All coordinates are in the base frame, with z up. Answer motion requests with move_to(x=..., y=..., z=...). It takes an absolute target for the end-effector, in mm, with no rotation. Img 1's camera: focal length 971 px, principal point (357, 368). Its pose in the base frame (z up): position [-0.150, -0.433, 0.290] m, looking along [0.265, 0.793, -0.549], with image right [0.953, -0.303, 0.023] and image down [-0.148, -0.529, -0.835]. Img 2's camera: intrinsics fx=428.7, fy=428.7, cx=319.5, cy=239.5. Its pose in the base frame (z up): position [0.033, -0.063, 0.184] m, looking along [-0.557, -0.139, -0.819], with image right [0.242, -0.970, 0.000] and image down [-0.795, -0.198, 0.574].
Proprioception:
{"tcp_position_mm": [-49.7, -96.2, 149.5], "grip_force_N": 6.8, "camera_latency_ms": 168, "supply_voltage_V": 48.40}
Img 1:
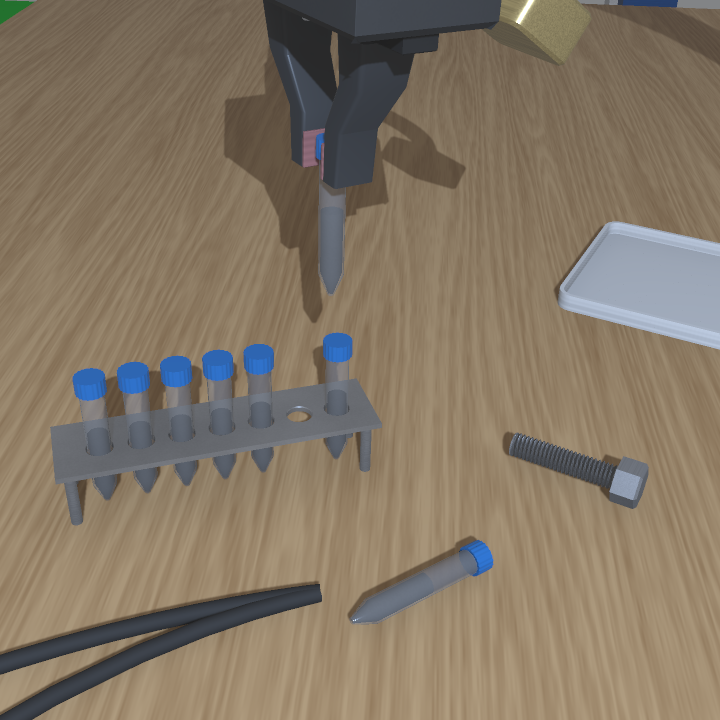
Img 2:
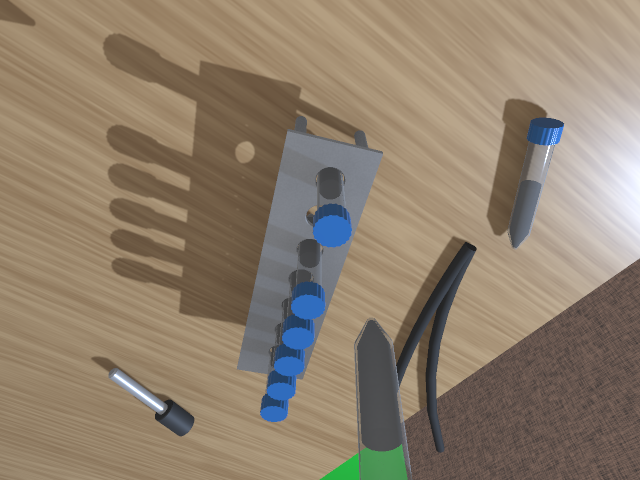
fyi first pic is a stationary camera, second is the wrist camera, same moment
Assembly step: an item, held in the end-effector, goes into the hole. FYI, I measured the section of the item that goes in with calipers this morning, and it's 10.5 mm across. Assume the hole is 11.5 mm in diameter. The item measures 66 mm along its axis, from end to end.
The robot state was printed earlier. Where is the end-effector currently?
[-49.7, -96.2, 149.5]
